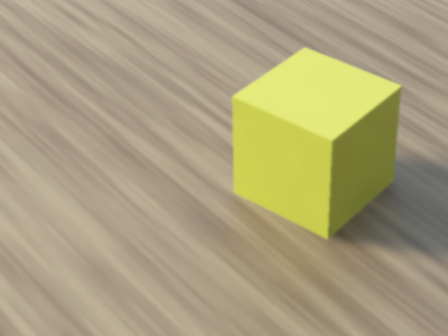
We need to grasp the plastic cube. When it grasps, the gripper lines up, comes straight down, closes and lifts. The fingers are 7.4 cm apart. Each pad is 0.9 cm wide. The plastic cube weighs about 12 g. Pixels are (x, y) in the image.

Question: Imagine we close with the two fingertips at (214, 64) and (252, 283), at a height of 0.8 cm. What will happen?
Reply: It slips out as the fingers close.
